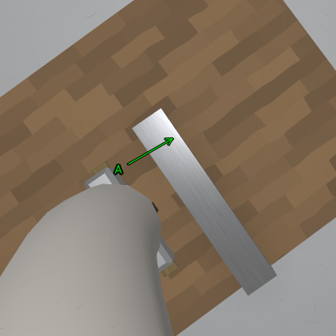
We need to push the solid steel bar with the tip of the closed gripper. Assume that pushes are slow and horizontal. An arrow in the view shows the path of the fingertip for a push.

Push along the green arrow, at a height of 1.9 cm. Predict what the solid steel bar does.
It slides, and turns clockwise by about 15° (seen from above).
